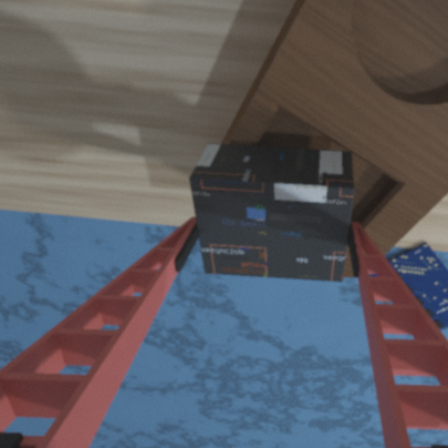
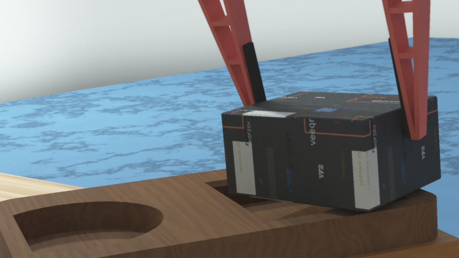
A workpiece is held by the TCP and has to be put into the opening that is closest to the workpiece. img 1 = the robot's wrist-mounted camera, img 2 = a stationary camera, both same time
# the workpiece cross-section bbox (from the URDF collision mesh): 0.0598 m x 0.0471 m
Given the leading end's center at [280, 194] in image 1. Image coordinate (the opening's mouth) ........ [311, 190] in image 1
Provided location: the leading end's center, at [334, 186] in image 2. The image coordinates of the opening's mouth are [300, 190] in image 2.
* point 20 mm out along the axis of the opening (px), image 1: [308, 216]
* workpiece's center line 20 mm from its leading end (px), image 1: [275, 220]
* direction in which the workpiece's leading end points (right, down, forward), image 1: [0.05, -0.61, 0.79]
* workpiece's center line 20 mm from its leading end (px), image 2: [330, 132]
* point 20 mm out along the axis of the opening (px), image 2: [297, 136]
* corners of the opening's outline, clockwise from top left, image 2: [210, 182], [325, 166], [402, 198], [269, 219]
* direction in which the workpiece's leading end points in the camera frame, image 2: [0.09, 0.98, 0.18]
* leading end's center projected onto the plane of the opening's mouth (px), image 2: [334, 192]
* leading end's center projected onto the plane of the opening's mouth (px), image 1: [281, 192]
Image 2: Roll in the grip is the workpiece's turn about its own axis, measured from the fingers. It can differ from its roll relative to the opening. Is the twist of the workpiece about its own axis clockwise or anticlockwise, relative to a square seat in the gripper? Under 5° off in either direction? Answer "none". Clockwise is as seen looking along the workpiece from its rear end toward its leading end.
none
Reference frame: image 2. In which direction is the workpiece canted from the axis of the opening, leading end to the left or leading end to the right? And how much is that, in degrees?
1° right
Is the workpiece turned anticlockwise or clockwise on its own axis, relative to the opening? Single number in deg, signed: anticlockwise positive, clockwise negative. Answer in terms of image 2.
30
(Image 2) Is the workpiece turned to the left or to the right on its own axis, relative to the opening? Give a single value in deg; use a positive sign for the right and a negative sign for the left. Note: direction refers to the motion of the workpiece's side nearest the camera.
30
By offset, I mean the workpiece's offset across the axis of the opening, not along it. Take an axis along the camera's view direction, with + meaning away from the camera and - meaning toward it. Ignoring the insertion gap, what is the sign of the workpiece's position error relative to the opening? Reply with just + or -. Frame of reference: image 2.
-
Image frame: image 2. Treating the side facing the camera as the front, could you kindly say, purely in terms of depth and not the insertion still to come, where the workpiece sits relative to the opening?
In front of it
